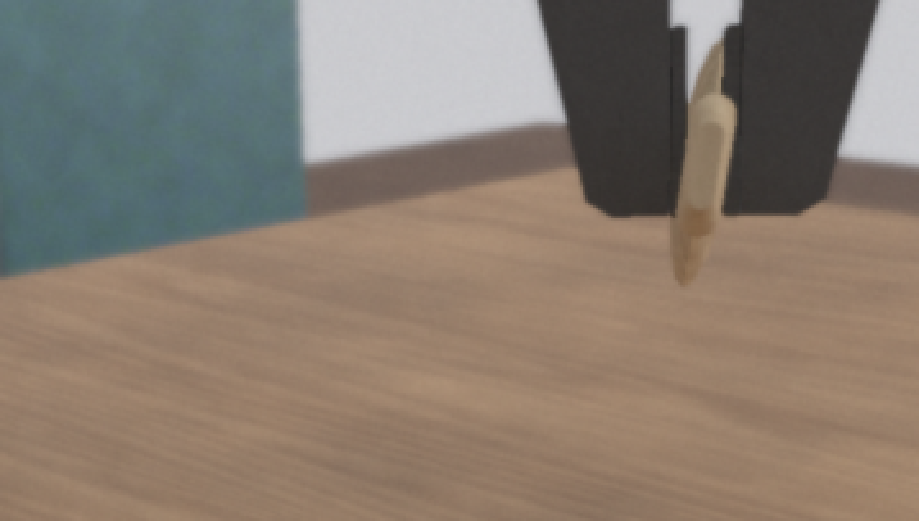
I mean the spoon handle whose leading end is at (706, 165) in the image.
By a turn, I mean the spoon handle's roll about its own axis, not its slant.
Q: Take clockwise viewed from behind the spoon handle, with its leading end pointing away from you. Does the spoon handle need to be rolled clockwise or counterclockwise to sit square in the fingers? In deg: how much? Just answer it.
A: clockwise, 8°

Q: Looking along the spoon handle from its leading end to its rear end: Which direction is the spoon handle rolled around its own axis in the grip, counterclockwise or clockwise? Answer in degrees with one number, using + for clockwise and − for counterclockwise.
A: 8

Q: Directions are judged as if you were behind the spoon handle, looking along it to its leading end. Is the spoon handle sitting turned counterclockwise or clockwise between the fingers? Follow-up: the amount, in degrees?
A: counterclockwise, 8°

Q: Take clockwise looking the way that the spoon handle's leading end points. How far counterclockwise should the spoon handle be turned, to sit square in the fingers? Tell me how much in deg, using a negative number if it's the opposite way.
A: -8
